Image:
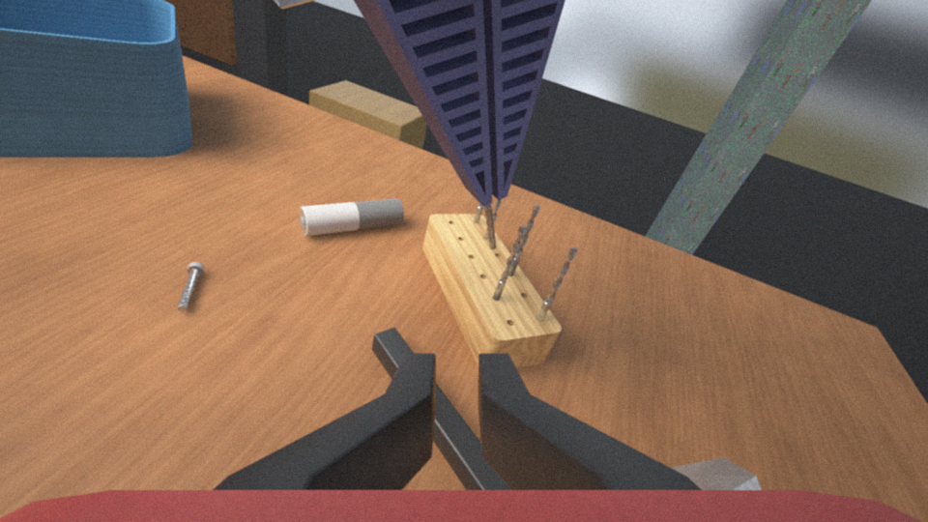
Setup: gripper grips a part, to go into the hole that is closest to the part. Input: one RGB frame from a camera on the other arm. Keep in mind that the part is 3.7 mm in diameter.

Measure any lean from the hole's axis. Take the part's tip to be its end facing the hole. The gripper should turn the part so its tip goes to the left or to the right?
So the tip goes to the left.
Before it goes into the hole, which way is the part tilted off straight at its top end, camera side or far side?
Camera side
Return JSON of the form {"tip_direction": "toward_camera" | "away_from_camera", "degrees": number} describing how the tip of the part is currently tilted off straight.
{"tip_direction": "away_from_camera", "degrees": 12}
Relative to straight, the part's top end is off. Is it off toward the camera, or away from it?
toward
